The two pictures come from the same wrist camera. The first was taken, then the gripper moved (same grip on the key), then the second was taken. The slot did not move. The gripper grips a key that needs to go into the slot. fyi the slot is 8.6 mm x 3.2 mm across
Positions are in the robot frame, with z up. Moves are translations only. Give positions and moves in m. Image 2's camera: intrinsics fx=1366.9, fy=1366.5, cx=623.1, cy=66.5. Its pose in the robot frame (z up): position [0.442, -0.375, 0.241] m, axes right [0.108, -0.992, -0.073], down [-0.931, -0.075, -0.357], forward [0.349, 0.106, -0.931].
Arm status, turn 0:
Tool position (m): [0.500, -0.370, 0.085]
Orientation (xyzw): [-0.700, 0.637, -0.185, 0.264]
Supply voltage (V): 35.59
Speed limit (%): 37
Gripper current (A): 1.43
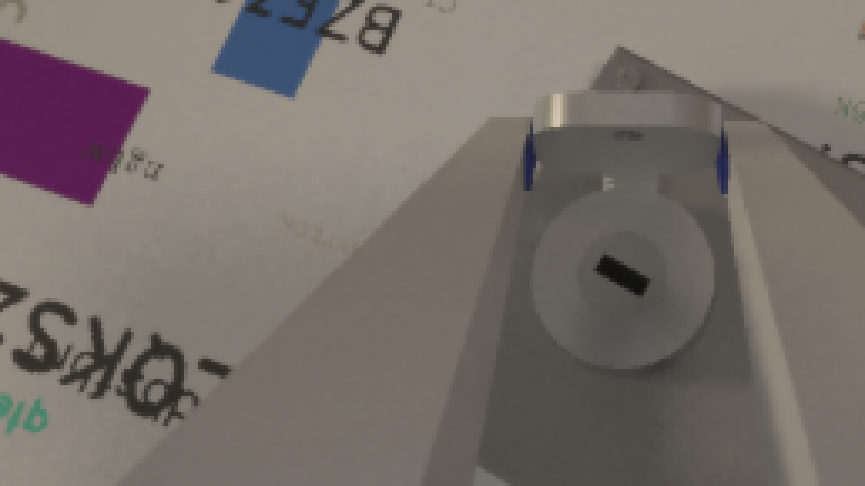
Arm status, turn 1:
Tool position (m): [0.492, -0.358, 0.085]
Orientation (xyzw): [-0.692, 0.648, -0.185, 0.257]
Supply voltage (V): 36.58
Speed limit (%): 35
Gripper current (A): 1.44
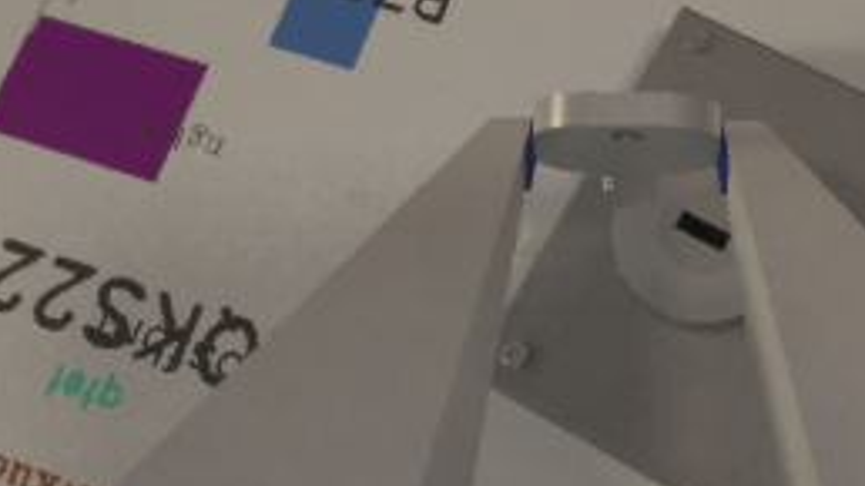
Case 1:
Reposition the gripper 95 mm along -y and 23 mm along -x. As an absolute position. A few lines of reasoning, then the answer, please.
Now at [0.492, -0.358, 0.085]
Move by [-0.023, -0.095, 0.000]
x: 0.492 - 0.023 = 0.469
y: -0.358 - 0.095 = -0.453
z: 0.085 + 0.000 = 0.085
=> [0.469, -0.453, 0.085]
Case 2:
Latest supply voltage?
36.58 V
